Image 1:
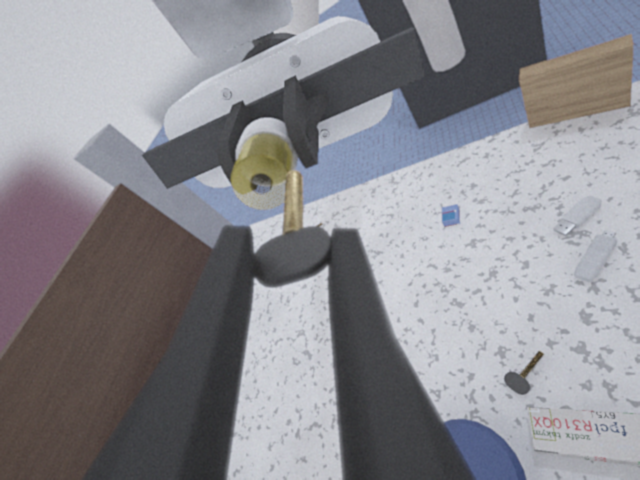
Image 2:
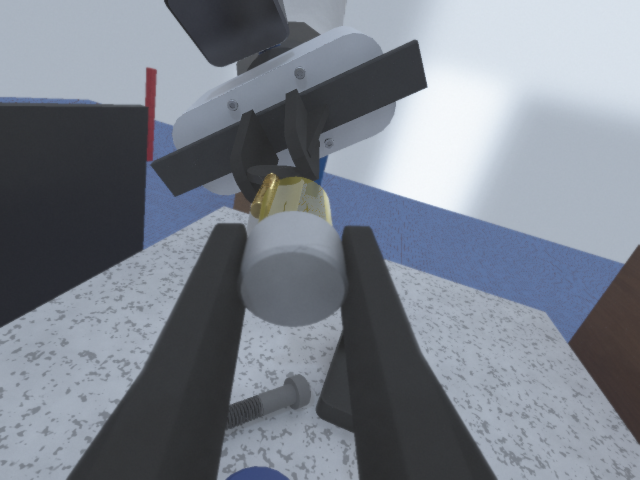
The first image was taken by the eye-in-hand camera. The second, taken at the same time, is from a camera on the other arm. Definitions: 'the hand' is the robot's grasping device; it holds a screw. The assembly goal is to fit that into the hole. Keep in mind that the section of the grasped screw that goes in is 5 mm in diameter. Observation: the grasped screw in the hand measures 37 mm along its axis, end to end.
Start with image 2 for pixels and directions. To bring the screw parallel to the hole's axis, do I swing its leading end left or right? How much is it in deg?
4 deg right
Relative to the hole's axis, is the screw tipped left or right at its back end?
right
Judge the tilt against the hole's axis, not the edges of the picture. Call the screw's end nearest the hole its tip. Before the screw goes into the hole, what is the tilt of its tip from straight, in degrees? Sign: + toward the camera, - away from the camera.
+6°
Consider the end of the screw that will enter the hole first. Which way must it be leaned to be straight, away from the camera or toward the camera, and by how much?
Away from the camera, 6°
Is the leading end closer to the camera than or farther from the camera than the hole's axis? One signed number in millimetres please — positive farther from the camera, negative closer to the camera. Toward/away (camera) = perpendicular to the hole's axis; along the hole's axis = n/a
+2.9
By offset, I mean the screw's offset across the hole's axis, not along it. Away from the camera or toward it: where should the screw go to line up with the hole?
Toward it
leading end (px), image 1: (294, 177)
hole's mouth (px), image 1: (261, 184)
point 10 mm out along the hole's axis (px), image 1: (257, 201)
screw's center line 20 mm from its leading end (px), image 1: (293, 223)
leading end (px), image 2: (259, 211)
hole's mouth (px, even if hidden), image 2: (296, 207)
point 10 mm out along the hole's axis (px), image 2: (296, 189)
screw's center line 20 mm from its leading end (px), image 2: (270, 185)
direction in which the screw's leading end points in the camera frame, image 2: [-0.01, 0.48, -0.88]
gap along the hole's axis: 0.5 mm
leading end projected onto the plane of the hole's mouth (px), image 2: (259, 212)
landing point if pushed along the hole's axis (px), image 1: (294, 176)
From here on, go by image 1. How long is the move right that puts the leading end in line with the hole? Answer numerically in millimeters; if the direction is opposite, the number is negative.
-8.9
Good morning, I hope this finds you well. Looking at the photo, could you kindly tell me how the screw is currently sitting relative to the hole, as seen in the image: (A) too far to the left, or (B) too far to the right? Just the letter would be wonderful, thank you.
B
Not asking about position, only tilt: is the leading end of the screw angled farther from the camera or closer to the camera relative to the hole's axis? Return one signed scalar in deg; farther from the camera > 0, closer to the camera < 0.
-8
